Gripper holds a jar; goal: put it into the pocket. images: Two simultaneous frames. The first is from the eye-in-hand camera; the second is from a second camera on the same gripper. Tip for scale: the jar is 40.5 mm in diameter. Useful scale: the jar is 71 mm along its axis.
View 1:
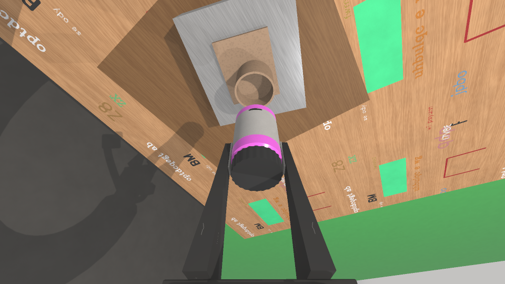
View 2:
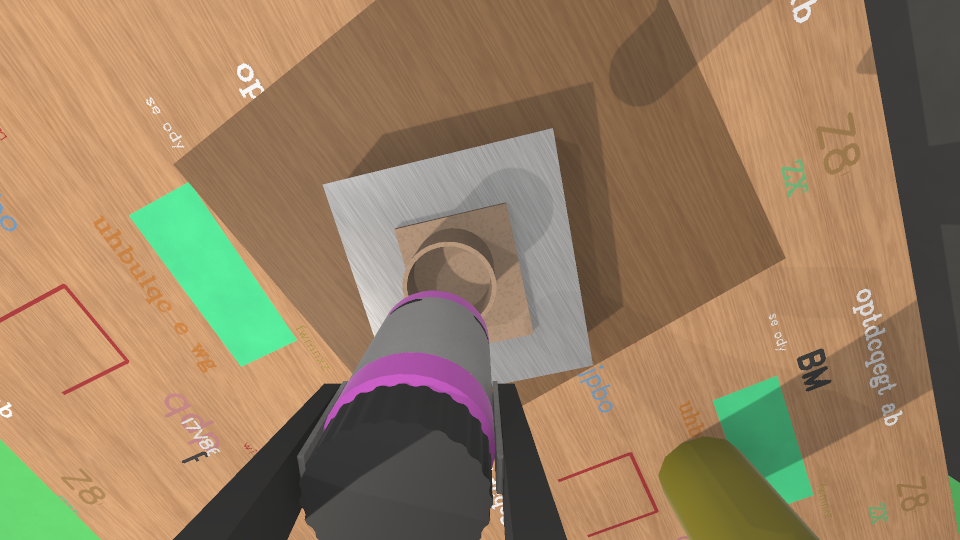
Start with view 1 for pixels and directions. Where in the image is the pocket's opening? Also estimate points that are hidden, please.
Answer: [254, 91]
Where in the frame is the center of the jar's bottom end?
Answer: [255, 121]
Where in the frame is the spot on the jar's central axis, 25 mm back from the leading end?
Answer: [256, 136]
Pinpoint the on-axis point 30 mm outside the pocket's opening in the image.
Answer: [255, 103]
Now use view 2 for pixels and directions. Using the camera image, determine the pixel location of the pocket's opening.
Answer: [449, 287]
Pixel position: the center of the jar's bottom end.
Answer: [435, 339]
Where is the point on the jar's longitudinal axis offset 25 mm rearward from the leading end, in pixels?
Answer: [426, 375]
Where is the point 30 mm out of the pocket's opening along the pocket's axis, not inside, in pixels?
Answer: [444, 308]
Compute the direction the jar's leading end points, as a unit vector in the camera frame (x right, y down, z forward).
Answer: [0.00, -0.28, 0.96]
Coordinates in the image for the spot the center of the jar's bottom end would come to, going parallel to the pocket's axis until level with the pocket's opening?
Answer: [448, 285]
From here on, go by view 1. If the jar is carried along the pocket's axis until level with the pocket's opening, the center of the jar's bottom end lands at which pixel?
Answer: [255, 92]
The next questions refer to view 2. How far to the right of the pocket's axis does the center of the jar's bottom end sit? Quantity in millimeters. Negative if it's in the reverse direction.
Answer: -1
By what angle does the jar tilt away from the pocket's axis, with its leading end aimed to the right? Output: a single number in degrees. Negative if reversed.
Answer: 0.0
